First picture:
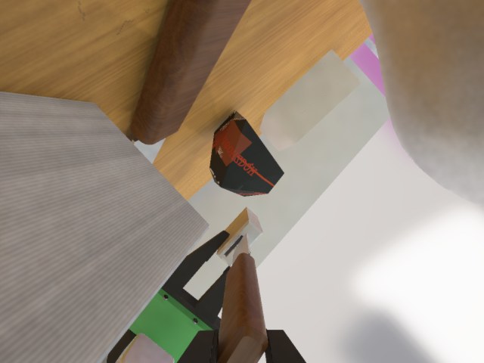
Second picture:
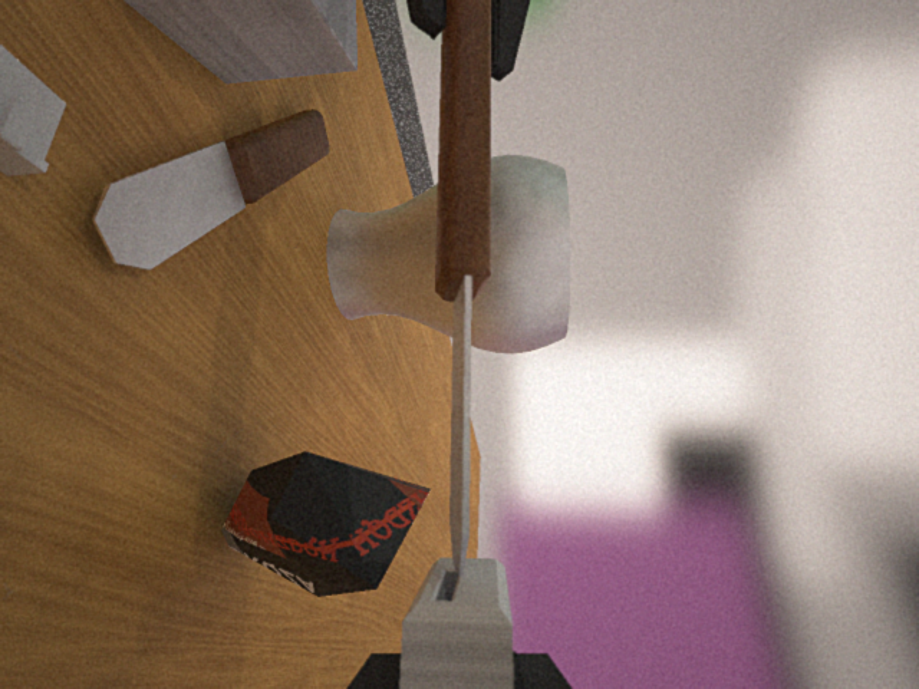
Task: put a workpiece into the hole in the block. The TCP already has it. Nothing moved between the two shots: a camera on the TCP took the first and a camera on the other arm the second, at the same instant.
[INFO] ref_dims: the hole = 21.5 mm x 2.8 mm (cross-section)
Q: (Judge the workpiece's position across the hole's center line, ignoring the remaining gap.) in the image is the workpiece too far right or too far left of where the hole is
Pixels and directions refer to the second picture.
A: too far right

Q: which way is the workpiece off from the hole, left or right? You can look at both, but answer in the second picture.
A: right

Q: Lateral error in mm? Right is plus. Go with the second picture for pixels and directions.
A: 1.8 mm

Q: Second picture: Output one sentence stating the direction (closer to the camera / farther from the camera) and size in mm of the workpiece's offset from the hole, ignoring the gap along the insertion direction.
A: The workpiece is 6.3 mm farther from the camera.

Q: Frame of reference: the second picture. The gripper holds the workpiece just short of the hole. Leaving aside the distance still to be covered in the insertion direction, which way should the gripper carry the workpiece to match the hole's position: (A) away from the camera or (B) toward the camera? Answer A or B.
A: B

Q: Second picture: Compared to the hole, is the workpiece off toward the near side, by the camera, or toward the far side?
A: Toward the far side, 6.3 mm.
